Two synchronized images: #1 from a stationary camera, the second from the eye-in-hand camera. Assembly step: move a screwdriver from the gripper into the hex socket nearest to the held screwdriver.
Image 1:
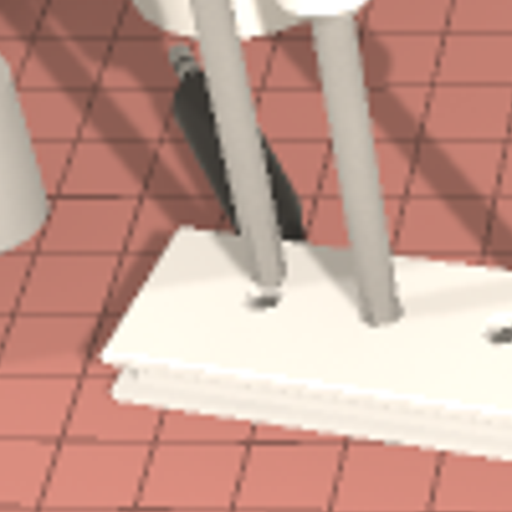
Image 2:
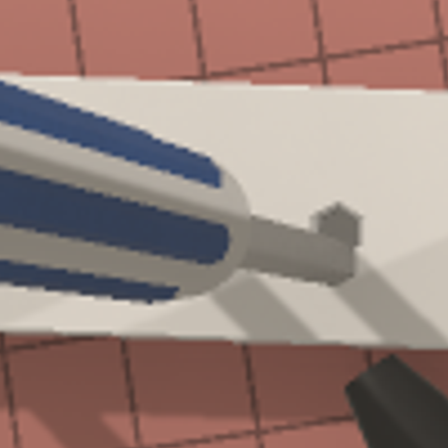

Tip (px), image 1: (269, 278)
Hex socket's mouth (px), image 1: (261, 295)
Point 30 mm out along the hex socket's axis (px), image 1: (218, 90)
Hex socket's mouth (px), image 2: (337, 232)
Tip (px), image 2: (336, 263)
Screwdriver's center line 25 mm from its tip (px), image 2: (268, 246)
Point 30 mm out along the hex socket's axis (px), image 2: (254, 212)
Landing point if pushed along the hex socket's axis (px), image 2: (336, 263)
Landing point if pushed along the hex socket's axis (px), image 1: (270, 280)
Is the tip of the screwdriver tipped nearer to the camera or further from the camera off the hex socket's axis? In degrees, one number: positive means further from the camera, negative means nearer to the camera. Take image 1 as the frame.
0.7
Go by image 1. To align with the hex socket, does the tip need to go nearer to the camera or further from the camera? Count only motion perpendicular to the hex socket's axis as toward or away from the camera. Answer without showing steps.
Nearer
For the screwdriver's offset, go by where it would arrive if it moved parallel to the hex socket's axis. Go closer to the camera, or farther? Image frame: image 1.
Closer.
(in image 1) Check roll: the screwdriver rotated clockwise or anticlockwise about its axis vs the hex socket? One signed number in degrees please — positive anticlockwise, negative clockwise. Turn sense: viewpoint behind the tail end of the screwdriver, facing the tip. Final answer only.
2.9
